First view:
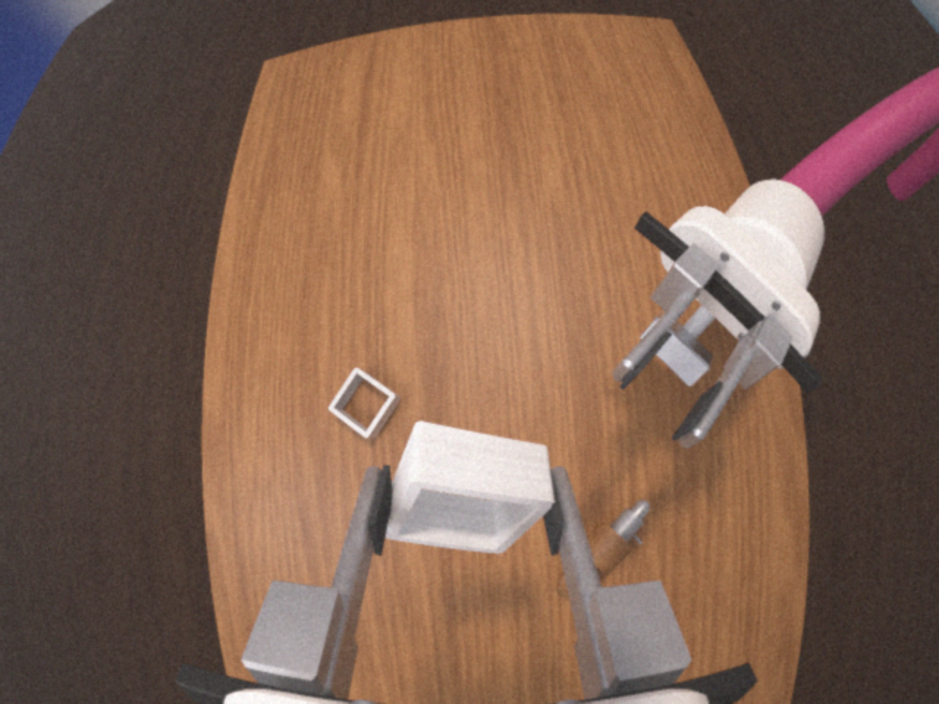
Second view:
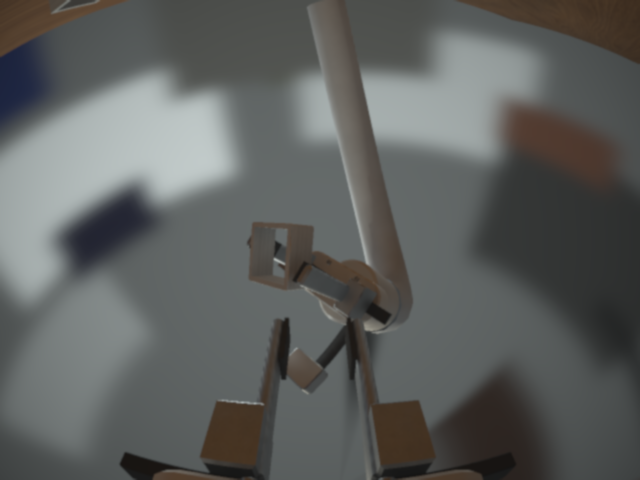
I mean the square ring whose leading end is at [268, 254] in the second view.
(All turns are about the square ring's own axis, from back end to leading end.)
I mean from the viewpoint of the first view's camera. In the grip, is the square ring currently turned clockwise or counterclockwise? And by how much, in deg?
Clockwise, 18°
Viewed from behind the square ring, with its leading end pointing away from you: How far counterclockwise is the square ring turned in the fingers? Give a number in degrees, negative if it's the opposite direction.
-18
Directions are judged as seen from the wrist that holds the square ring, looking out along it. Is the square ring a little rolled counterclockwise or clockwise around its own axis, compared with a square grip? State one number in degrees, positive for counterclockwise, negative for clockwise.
-18
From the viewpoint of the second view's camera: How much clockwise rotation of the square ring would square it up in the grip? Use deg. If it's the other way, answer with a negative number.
18
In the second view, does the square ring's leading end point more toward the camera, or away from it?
Toward
